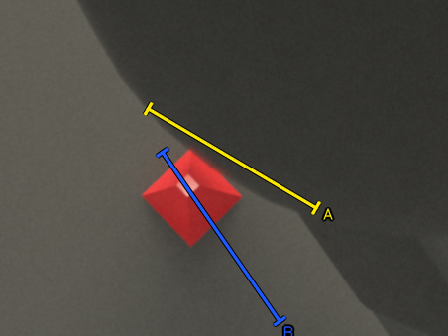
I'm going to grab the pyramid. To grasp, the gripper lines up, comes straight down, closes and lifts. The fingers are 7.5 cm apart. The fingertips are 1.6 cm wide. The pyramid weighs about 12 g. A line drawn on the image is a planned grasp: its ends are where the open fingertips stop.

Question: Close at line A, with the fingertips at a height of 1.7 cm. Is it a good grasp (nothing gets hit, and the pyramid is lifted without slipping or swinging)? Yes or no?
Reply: No
